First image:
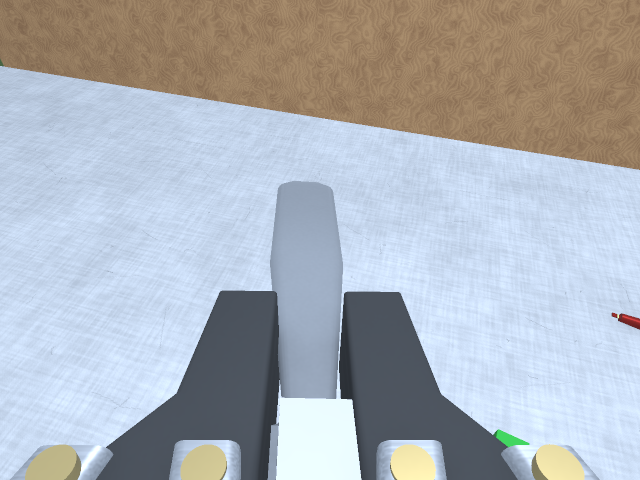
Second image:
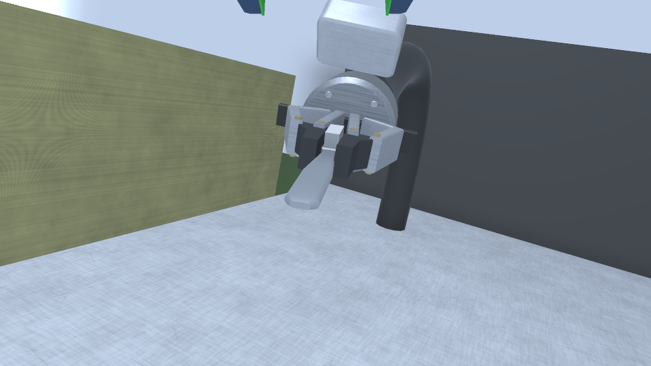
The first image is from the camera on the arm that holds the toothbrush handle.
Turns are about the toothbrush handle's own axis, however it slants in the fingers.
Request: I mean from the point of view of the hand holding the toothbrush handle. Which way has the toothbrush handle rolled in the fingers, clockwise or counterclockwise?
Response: clockwise
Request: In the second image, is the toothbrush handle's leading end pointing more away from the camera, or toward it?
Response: toward
